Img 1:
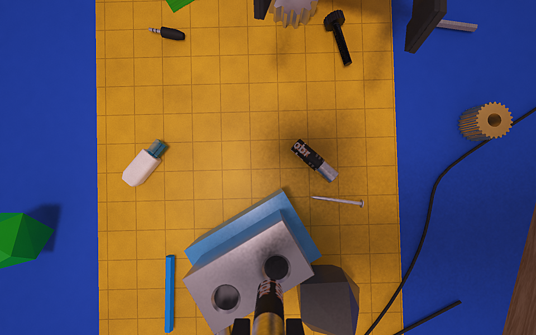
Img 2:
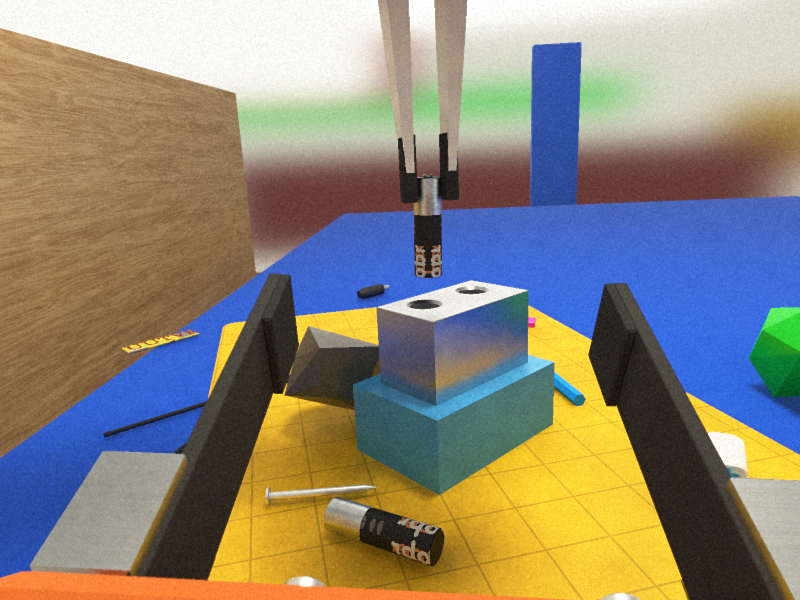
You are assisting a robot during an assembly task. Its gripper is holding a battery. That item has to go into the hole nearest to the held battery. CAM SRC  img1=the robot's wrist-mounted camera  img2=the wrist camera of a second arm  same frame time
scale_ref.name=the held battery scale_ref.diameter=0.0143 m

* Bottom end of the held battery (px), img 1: (270, 290)
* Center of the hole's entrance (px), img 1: (276, 268)
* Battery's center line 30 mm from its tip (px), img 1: (268, 326)
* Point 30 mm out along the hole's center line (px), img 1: (278, 294)
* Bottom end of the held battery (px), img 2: (428, 275)
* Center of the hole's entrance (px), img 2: (424, 304)
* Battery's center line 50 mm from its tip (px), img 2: (427, 177)
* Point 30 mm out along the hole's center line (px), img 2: (422, 246)
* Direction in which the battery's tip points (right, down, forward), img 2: [0.02, 0.97, 0.25]
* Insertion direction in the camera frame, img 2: [0.05, 0.97, 0.26]
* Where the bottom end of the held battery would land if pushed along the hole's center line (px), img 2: (429, 300)
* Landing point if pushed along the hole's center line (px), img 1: (269, 279)
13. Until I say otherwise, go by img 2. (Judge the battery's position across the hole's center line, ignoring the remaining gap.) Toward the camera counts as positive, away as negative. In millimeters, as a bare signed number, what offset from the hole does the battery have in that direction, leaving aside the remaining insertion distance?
-7.7
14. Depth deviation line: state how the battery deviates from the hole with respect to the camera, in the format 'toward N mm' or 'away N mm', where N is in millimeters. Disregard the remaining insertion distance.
away 7.7 mm
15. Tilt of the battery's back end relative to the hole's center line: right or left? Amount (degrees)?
Right, 1.4 deg
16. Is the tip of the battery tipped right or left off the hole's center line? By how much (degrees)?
Left, 1.4 deg
